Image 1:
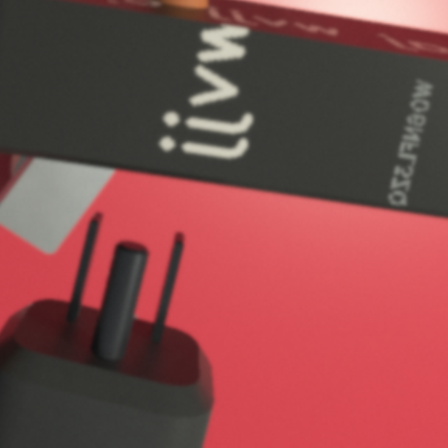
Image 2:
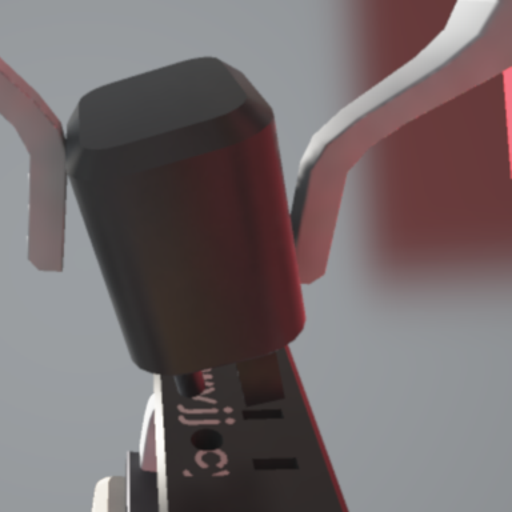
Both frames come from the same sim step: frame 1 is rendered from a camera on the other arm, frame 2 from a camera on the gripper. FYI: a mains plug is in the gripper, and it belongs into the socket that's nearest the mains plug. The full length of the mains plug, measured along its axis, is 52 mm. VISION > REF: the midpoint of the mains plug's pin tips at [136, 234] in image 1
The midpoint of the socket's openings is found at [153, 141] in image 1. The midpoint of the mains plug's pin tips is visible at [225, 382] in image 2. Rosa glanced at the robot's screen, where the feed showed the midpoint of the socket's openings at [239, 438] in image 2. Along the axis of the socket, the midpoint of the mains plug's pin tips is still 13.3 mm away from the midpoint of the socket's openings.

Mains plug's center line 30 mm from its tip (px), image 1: [86, 437]
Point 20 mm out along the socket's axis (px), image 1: [132, 269]
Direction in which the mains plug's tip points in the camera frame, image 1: [0.24, -0.97, -0.03]
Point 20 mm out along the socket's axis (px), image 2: [240, 347]
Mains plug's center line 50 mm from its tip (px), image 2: [157, 111]
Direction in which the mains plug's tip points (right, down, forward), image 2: [0.29, 0.82, 0.50]
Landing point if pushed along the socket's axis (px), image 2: [226, 440]
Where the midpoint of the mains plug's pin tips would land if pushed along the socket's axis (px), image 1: [150, 146]
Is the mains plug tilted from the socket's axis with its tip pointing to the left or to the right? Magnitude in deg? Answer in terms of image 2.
Right, 10 deg
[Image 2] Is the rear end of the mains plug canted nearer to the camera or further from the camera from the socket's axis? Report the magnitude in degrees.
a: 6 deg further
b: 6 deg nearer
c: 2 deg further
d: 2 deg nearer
b
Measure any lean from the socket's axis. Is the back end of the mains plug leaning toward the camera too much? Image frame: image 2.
Yes
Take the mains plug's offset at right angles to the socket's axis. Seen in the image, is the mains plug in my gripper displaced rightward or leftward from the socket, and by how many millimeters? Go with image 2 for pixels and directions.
Leftward, 2 mm
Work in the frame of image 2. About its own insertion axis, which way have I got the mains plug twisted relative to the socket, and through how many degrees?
Counterclockwise, through 4 degrees.
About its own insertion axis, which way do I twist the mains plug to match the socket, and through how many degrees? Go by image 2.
Clockwise, through 4 degrees.
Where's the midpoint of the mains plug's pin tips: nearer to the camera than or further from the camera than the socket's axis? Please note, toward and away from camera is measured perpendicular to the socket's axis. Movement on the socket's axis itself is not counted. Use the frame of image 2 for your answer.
Nearer
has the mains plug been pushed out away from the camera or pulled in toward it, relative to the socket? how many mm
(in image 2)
pulled in toward the camera, 1 mm
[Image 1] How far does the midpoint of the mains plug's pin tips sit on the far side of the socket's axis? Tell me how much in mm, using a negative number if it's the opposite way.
-2
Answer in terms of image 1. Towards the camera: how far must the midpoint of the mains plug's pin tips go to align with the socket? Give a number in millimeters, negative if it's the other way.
-2
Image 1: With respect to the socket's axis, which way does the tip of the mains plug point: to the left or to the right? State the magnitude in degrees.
Right, 4 deg
